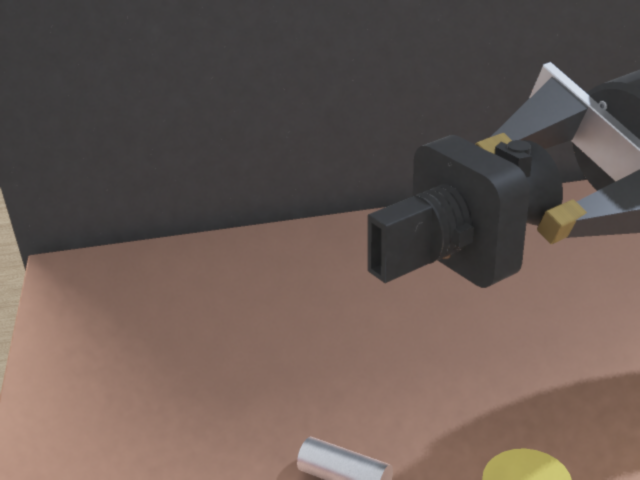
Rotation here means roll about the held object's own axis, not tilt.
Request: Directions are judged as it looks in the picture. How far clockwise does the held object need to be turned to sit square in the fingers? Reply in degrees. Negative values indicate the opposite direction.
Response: +19.5
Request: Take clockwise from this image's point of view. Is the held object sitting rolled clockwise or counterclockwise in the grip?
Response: counterclockwise
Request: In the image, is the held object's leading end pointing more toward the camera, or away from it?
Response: toward
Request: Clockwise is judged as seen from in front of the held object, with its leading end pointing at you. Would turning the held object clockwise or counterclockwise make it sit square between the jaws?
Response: clockwise
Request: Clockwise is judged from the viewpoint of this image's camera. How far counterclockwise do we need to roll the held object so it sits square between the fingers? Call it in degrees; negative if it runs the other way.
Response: -19.5
